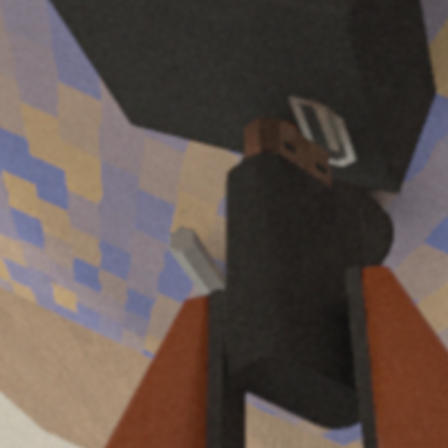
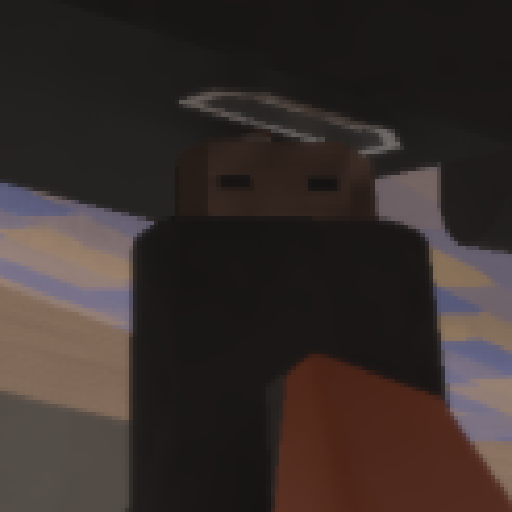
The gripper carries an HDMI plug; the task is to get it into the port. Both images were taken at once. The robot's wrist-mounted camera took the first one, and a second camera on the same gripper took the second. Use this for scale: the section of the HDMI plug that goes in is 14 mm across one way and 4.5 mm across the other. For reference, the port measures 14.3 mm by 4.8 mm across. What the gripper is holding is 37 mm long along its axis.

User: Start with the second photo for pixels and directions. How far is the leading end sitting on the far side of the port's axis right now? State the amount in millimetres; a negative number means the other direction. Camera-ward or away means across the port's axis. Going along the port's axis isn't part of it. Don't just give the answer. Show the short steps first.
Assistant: The second photo: leading end at [274, 159], port at [301, 121]
The first photo: leading end at [292, 142], port at [325, 134]
Let g be the gap along the axis, d the offset away from the second photo's camera, and s the offset to the right in the second photo
s ≈ -1.7 mm
In the second photo it looks 2.9 mm out along the axis: 0.96 g + 0.27 d = 2.9
In the first photo it looks -3.7 mm across the axis (right is positive): -0.54 d + 0.84 s = -3.7
Solving: g = 1.8 mm, d = 4.2 mm
Final answer: 4.2

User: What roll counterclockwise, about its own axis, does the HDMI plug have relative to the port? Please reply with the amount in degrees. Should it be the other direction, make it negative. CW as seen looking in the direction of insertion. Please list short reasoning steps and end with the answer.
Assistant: Across its leading end, its midline runs from [176, 157] to [371, 161]
Matched to the port, that would run from [194, 121] to [349, 196]
So it's rolled about 33° counterclockwise
Final answer: 33

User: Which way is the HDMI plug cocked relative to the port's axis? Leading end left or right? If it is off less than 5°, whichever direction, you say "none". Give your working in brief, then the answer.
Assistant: Leading end at [274, 159]
10 mm back along its center line: [280, 268]
If it were straight, that would be at [260, 296]
The difference has a component of 17.2 px right
At about 14.48 px/mm, that's 17.2 / 14.48 = 1.2 mm
Its rear end leans asin(1.2 / 10) = 7° that way, so its leading end points left
Final answer: left

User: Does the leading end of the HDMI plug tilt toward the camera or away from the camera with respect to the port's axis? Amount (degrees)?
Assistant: 28° away
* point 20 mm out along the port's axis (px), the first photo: [269, 265]
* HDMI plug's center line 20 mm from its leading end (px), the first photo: [299, 263]
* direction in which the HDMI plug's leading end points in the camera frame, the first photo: [-0.01, -0.69, 0.72]
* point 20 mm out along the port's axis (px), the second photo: [273, 406]
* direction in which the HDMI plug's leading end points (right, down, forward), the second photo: [-0.01, -0.69, 0.72]
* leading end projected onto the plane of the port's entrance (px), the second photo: [276, 135]
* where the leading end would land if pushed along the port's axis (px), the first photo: [297, 131]

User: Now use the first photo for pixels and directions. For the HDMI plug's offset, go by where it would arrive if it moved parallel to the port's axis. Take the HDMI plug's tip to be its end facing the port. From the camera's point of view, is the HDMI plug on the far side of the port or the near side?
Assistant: The far side
